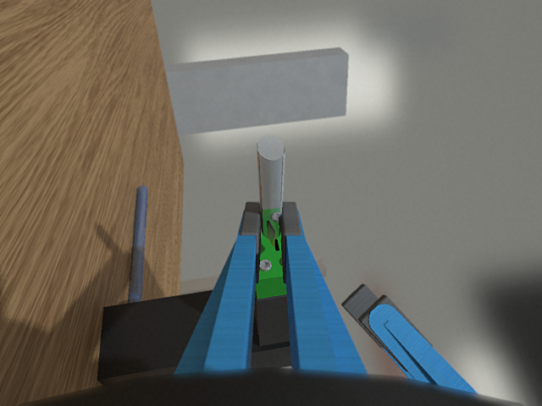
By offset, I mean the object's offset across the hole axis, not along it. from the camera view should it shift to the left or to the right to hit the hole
to the right

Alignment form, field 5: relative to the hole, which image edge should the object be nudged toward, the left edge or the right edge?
Right edge

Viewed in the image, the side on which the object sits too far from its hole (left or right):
Left

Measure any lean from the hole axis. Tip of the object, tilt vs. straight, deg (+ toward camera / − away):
-10°

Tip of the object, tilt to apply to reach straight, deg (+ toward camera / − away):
10°

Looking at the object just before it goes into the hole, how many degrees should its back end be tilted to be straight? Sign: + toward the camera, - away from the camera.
-10°

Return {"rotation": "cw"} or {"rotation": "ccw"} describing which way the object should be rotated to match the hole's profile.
{"rotation": "cw"}

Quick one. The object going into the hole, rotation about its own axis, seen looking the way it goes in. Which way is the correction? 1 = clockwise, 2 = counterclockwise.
1

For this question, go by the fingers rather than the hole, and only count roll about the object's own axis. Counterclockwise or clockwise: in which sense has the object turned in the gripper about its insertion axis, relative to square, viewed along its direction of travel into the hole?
Counterclockwise

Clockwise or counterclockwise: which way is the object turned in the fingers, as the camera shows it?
counterclockwise

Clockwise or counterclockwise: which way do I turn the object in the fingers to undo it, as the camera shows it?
clockwise

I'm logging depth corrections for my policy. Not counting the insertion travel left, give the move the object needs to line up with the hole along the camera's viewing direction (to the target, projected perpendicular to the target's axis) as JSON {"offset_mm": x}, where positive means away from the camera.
{"offset_mm": 2.8}

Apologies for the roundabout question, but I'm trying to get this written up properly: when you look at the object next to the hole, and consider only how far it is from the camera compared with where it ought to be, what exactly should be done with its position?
Move it farther from the camera

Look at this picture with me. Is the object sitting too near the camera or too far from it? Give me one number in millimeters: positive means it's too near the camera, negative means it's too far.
+2.8 mm
